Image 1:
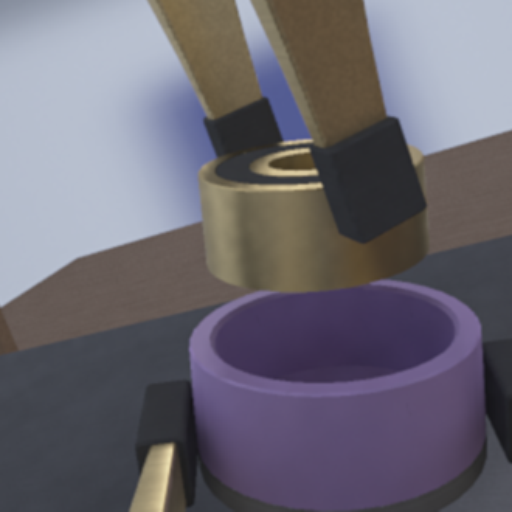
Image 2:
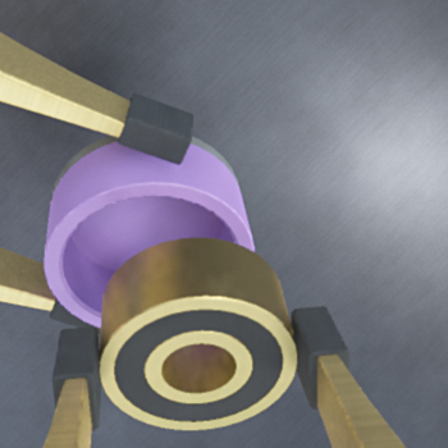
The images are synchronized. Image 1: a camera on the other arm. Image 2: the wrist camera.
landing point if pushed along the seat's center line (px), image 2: (187, 269)
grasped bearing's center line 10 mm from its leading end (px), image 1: (313, 202)

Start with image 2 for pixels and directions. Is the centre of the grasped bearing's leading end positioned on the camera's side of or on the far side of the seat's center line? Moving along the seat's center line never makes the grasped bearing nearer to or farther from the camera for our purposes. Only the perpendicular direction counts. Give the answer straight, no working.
far side

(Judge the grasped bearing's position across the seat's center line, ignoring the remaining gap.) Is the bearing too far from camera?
Yes

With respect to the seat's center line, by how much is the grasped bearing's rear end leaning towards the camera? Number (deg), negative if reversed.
2

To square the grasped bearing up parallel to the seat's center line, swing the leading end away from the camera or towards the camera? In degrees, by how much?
2 deg towards
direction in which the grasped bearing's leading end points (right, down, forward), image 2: [-0.05, -0.50, 0.87]
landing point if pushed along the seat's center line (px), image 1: (321, 307)
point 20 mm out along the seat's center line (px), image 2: (154, 326)

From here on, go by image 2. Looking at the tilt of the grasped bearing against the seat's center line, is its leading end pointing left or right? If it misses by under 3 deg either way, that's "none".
none
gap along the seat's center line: 12.5 mm

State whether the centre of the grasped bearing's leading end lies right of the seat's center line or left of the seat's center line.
right

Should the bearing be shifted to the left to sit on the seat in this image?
Yes
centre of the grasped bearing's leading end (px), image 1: (317, 249)
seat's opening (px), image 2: (150, 265)
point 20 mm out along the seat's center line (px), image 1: (326, 226)
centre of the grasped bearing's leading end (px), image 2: (192, 305)
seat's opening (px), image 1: (333, 325)
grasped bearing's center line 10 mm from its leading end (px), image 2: (195, 337)
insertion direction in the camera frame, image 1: [0.07, 0.99, 0.09]
